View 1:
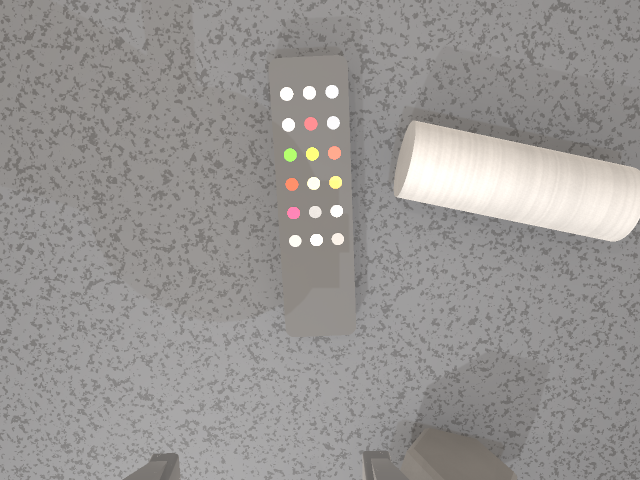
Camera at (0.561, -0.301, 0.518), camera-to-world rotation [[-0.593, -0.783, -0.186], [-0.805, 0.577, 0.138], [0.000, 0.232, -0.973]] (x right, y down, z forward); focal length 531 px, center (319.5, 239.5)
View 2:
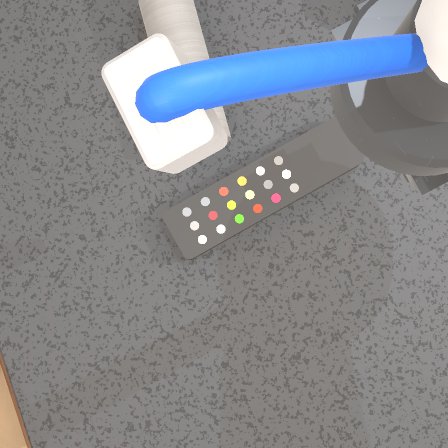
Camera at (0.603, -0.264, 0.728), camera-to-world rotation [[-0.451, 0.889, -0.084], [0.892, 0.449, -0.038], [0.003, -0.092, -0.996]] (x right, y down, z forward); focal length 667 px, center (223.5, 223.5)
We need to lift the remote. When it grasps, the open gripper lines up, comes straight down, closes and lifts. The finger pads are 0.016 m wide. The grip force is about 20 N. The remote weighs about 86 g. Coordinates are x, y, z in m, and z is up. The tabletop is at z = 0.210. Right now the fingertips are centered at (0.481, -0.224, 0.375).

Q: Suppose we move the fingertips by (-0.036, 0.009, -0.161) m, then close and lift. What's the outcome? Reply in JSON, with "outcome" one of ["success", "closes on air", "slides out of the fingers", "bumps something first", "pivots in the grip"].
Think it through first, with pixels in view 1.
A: Open fingertips: (273, 353) and (363, 352)
Their height above the table: 0.004 m
Way in: clear.
Between the pads: nothing. They close 0.008 m to the side of it.
Answer: {"outcome": "closes on air"}
